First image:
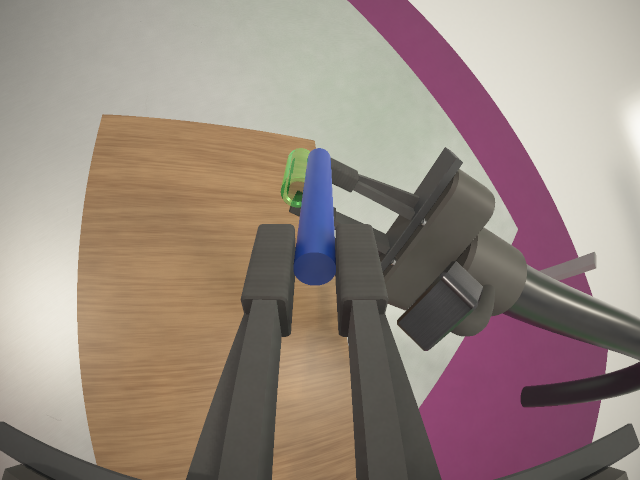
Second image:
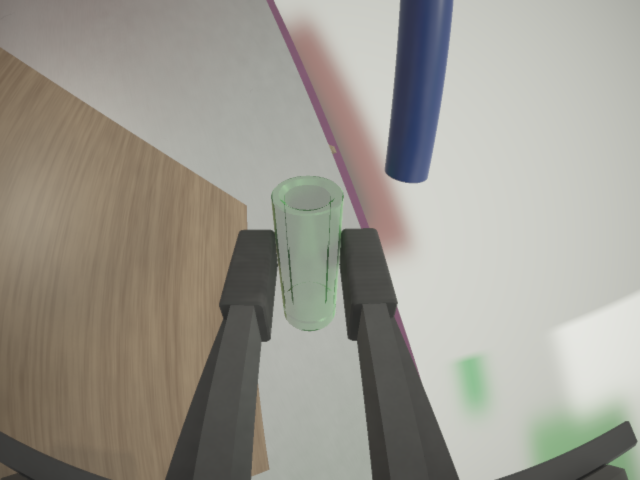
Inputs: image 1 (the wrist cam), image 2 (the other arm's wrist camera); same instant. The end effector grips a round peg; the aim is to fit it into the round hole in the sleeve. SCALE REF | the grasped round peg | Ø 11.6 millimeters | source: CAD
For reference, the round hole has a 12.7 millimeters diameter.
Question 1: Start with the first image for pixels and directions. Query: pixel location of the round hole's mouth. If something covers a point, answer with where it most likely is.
[297, 192]
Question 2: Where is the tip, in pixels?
[319, 158]
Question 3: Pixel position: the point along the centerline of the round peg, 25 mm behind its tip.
[318, 177]
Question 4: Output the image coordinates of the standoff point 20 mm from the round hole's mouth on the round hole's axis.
[296, 210]
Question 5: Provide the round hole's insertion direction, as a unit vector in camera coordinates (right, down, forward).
[-0.02, -0.57, 0.82]
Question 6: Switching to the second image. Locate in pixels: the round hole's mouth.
[307, 192]
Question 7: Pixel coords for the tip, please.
[406, 172]
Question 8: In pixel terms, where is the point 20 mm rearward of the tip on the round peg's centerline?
[417, 98]
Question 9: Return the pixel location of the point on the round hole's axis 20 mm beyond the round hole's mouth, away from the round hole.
[306, 121]
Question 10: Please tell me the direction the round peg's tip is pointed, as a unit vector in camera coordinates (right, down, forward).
[-0.01, 0.77, 0.64]
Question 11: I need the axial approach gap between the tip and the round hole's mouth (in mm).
7
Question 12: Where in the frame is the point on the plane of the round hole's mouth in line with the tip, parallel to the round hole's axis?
[402, 194]
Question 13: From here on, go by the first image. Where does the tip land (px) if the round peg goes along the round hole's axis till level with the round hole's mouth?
[319, 154]
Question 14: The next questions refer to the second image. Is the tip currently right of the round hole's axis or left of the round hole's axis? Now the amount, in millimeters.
25 mm right
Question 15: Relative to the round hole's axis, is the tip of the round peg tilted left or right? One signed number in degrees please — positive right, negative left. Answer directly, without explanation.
0
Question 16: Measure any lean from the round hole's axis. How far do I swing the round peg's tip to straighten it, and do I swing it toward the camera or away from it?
2°, away from the camera
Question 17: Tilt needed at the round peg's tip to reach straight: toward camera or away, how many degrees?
Away, 2°
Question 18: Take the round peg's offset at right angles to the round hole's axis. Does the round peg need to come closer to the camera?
Yes.
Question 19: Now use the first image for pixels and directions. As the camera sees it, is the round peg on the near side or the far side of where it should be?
the near side
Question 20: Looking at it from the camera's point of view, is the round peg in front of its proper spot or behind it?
front
